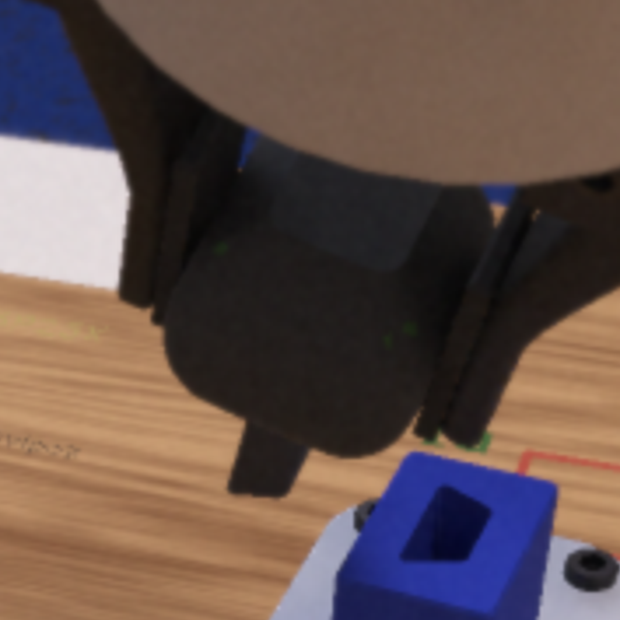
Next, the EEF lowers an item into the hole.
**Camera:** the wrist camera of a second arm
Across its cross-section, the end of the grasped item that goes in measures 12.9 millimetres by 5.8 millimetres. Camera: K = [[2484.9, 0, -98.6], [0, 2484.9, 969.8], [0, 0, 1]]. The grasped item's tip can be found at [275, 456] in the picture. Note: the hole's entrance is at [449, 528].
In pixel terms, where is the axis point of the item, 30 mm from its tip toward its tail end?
[336, 265]

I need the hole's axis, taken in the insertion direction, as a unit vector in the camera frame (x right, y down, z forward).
[0.06, 0.68, 0.73]

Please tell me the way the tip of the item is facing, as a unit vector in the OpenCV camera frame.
[-0.04, 0.37, 0.93]

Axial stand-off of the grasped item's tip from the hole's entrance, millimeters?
4.5 mm

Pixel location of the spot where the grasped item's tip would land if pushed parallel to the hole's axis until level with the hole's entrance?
[273, 493]

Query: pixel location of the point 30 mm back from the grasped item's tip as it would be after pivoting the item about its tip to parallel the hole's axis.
[293, 182]

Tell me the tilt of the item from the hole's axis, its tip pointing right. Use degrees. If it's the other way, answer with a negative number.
-8.9

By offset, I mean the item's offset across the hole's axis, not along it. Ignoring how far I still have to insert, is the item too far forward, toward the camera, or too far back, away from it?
It's too far back.

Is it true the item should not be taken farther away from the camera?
Yes

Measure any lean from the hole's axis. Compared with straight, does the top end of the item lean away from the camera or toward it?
toward

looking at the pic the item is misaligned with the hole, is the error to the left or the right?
to the left

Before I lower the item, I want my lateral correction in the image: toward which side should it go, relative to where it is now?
The right.

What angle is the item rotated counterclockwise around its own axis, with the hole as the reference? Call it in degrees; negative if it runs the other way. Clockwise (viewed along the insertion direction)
0.0

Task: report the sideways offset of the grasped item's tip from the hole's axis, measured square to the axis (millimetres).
18.0 mm
